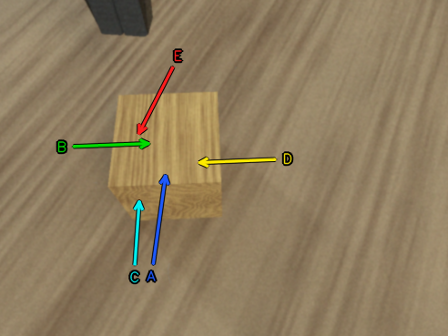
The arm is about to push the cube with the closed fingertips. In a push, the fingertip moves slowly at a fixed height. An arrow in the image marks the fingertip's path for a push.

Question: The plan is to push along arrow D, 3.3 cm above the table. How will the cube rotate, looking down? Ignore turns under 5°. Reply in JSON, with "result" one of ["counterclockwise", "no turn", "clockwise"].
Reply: {"result": "clockwise"}
